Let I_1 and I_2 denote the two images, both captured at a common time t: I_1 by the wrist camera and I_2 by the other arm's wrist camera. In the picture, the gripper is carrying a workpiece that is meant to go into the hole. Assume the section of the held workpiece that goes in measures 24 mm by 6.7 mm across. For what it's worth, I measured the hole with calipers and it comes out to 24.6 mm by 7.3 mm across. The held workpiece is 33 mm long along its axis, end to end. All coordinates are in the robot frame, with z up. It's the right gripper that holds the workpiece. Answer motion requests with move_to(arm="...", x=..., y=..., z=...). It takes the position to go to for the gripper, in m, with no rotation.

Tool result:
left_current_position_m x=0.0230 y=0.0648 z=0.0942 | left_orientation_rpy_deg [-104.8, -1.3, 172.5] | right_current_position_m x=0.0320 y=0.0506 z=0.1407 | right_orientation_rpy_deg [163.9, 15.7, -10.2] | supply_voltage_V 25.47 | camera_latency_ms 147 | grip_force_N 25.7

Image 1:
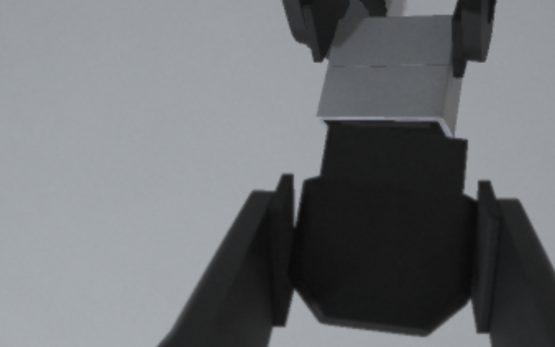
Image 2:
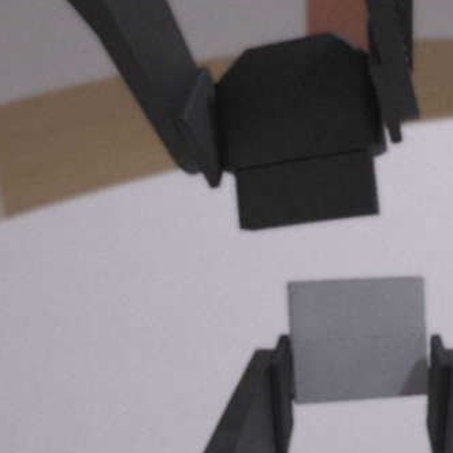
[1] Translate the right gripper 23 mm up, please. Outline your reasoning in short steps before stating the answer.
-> Now at x=0.0320 y=0.0506 z=0.1407
Move by x=0.0000 y=0.0000 z=0.0230
x: 0.0320 + 0.0000 = 0.0320
y: 0.0506 + 0.0000 = 0.0506
z: 0.1407 + 0.0230 = 0.1637
Answer: move_to(arm="right", x=0.0320, y=0.0506, z=0.1637)
